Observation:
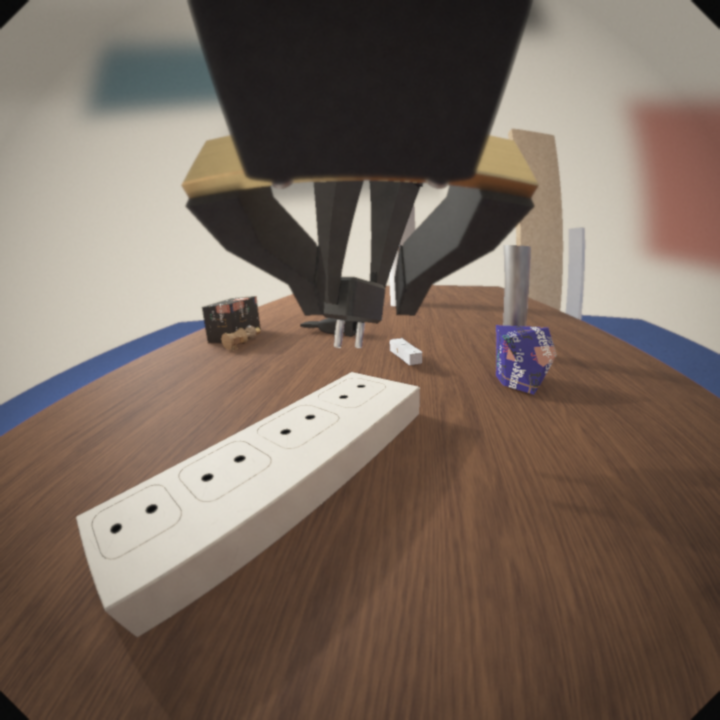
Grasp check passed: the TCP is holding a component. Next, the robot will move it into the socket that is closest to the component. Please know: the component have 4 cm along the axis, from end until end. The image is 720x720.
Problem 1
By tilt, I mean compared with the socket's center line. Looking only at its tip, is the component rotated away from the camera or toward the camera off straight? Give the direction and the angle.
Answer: Toward the camera, 12°
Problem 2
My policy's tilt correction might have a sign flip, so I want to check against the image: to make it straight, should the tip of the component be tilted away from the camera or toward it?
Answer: The tip should be tilted away from the camera.
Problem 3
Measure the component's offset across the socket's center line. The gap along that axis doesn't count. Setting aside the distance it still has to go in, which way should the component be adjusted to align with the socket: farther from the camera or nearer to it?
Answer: Farther
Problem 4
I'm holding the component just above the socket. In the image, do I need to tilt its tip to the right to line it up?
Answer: Yes
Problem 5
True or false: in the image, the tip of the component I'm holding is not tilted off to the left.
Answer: False
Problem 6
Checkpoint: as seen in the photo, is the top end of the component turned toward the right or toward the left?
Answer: right
